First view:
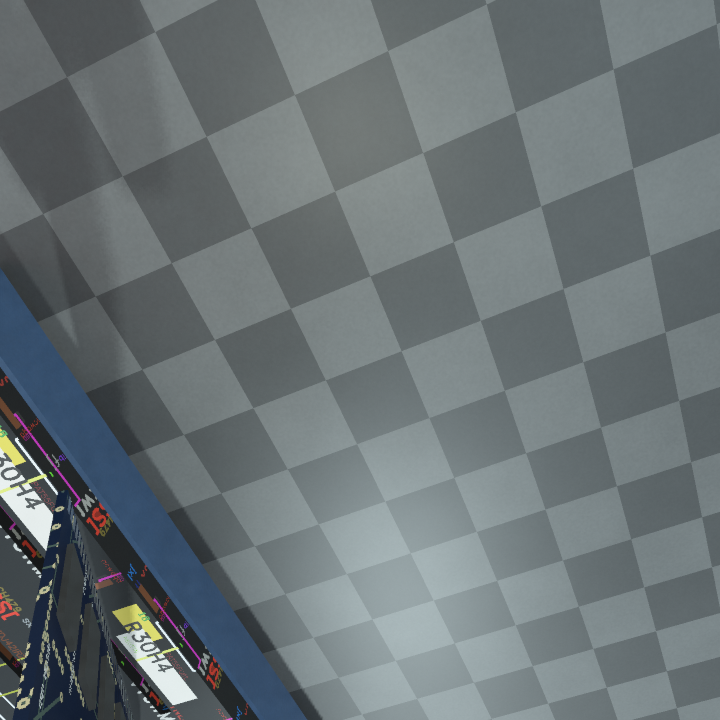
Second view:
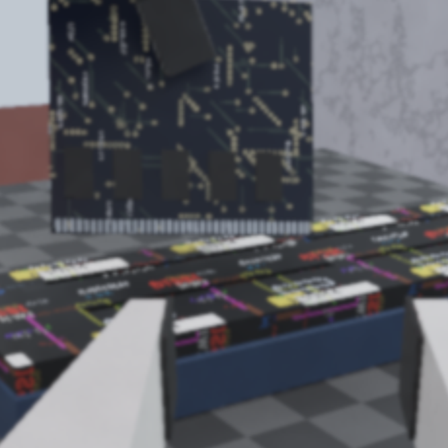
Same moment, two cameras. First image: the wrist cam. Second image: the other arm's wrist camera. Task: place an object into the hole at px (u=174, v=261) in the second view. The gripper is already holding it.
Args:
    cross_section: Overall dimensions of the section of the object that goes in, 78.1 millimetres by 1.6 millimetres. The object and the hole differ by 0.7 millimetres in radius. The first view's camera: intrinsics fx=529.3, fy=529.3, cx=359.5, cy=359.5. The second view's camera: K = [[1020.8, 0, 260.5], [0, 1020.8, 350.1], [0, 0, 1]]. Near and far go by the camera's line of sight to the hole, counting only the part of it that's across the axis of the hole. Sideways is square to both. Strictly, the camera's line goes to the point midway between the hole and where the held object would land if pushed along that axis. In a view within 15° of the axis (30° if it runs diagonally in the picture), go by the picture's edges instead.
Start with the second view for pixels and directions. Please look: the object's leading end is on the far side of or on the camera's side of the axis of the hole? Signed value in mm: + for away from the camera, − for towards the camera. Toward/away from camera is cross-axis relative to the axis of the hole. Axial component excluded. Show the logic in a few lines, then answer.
The second view: leading end at [185, 234], hole at [174, 261]
The first view: leading end at [106, 639], hole at [72, 601]
Let g be the gap along the axis, d the offset away from the second view's camera, and s the offset to the right in the second view
s ≈ 3.4 mm
In the second view it looks 8.0 mm out along the axis: 0.95 g + 0.31 d = 8.0
In the first view it looks 9.8 mm across the axis (right is positive): 0.91 d + 0.41 s = 9.8
Solving: g = 5.4 mm, d = 9.2 mm
So: 9.2
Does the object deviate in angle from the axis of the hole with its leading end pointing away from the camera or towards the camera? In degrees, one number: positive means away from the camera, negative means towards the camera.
-20
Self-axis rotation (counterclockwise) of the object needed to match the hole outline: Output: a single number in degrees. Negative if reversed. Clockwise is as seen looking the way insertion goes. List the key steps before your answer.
Across its leading end, its midline runs from [57, 233] to [307, 235]
Matched to the hole, that would run from [68, 230] to [287, 238]
So it's rolled about 22° clockwise
So: 22
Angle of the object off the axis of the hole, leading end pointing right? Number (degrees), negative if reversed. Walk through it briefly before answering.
Leading end at [185, 234]
30 mm back along its center line: [184, 132]
If it were straight, that would be at [187, 132]
The difference has a component of 2.1 px left
At about 3.47 px/mm, that's 2.1 / 3.47 = 0.6 mm
Its back end leans asin(0.6 / 30) = 1° that way, so its leading end points right
So: 1
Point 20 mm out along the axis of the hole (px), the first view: [18, 691]
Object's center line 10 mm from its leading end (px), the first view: [104, 682]
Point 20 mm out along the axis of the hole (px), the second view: [174, 193]
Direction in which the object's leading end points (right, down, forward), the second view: [0.01, 1.00, 0.05]
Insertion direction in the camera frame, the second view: [-0.04, 0.92, 0.39]
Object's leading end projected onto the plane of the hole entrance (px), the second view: [185, 251]
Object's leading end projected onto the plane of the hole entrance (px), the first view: [116, 617]
